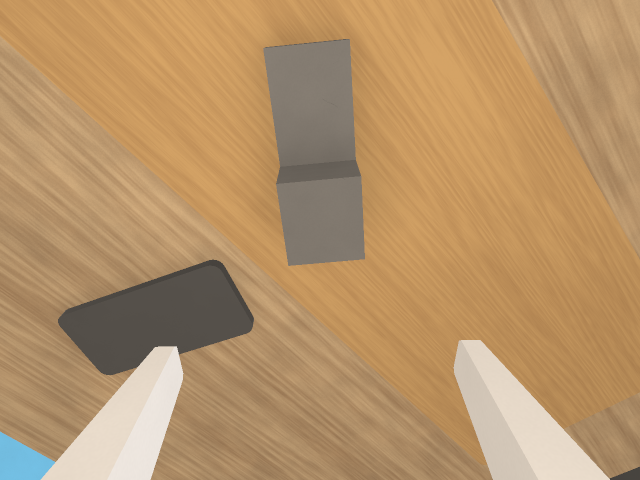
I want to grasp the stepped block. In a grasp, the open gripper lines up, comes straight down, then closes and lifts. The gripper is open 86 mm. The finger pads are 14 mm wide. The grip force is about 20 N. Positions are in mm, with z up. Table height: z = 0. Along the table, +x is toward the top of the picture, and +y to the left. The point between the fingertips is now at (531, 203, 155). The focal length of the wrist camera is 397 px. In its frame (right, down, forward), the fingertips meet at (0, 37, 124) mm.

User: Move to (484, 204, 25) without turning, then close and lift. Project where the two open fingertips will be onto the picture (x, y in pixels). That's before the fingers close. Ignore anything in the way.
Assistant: (248, 266) and (379, 263)

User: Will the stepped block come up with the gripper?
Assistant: No

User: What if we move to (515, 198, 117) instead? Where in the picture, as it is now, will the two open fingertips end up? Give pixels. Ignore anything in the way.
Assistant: (225, 319) and (432, 315)

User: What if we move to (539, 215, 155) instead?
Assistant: (135, 339) and (421, 333)

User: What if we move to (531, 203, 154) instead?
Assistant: (181, 356) and (454, 350)
